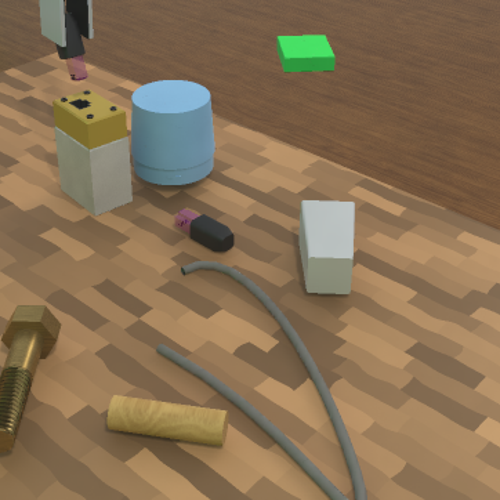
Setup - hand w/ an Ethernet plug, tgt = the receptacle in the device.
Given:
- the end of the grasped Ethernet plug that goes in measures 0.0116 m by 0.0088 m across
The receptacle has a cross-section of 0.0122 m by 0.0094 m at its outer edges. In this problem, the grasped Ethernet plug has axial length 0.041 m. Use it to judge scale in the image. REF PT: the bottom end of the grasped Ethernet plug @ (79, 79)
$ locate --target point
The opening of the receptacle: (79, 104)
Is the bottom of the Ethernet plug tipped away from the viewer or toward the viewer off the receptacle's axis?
toward
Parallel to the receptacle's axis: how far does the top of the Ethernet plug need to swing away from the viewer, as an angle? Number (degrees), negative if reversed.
-16
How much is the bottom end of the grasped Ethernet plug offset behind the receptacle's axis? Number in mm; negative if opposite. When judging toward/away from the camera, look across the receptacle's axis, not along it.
+4
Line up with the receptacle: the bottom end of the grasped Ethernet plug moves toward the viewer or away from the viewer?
toward
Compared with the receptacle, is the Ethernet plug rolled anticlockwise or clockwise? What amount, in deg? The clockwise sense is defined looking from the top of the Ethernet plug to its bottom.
Hard to tell from this view: somewhere between 37 degrees clockwise and 2 degrees clockwise. A closer look or another angle would help.
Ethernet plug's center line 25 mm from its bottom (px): (68, 40)
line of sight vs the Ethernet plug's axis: 82 degrees
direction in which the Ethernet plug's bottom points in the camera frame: [0.22, 0.94, 0.27]
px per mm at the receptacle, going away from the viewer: 0.7
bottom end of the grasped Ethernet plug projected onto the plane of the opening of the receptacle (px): (81, 101)
